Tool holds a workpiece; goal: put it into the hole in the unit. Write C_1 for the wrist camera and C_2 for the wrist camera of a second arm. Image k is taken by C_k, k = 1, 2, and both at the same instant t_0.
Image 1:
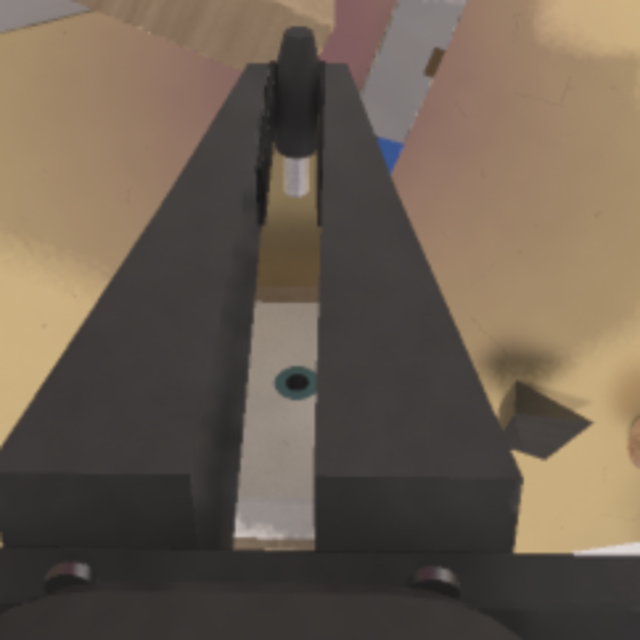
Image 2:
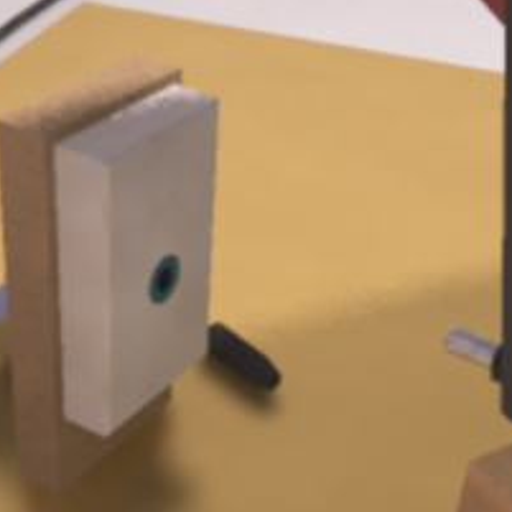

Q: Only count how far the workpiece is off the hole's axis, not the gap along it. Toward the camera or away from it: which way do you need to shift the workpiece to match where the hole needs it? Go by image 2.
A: Away
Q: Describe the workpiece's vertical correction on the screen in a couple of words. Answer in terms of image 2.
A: Move it down
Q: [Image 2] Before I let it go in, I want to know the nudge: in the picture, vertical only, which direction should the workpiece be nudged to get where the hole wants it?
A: Down
